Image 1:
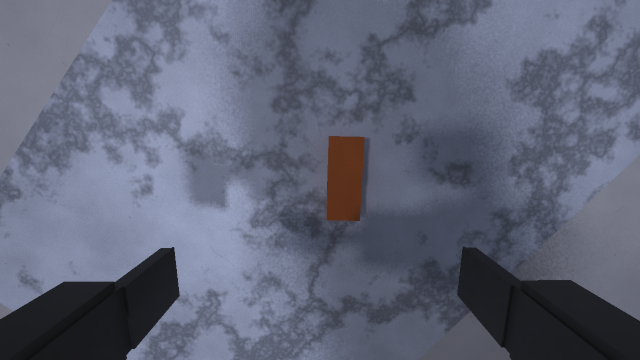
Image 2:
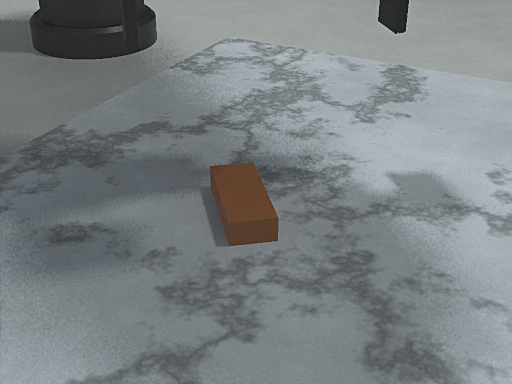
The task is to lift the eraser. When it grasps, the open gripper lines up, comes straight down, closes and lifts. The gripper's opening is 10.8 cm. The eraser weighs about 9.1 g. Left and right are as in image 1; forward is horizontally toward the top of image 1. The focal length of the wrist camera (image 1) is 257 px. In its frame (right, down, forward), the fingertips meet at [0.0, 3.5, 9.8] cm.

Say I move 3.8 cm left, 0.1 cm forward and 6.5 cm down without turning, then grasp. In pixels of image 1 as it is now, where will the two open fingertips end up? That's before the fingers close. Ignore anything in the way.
[172, 215] and [343, 215]

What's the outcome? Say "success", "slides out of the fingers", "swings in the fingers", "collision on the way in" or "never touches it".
collision on the way in

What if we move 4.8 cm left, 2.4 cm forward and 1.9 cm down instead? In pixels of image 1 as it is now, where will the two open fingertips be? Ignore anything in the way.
[84, 198] and [332, 198]
